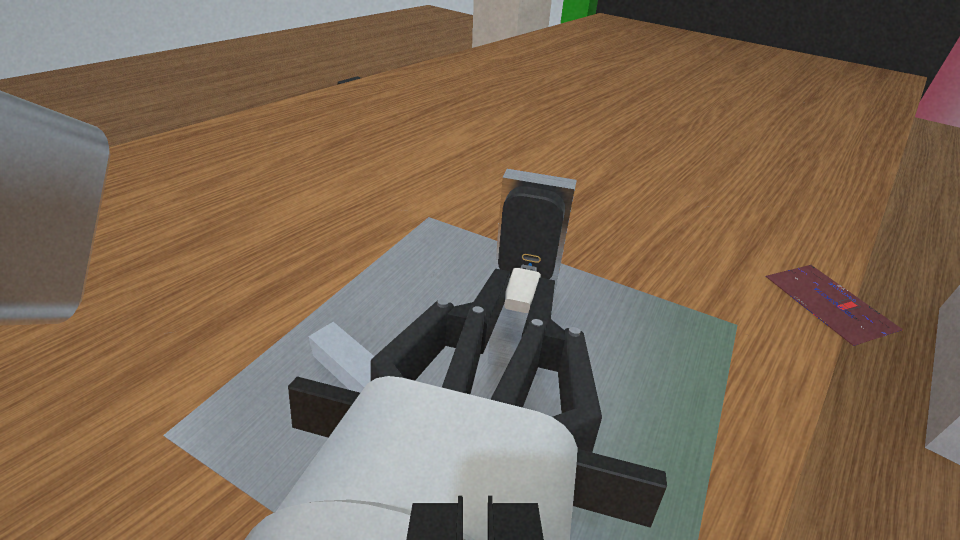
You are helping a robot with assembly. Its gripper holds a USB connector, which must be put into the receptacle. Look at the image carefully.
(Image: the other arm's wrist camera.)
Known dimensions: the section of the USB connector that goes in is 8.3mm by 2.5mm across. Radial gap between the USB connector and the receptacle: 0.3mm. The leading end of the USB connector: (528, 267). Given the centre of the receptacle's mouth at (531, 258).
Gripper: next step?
It's lined up and straight, so slide it straight in.
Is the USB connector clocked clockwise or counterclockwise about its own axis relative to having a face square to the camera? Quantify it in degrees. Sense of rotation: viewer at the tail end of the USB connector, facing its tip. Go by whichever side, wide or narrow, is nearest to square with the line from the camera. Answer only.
7.2° counterclockwise
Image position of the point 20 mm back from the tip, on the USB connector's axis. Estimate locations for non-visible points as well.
(521, 291)
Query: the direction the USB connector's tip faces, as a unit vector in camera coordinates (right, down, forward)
[0.26, -0.60, 0.76]
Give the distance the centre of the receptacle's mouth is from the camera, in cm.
26.3 cm
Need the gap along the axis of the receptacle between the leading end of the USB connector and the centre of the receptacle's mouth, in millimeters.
8
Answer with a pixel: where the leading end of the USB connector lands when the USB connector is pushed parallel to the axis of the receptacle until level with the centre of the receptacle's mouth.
(531, 258)
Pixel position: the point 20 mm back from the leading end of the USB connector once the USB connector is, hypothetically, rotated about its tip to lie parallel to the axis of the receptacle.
(521, 291)
